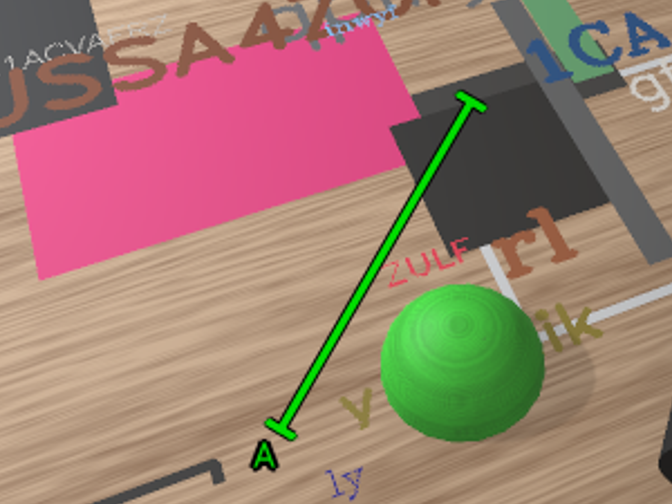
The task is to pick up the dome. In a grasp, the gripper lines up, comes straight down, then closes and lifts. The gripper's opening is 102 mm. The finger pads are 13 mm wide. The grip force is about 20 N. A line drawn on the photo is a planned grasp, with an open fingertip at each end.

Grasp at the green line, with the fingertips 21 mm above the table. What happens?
The fingers miss it, and close on air.
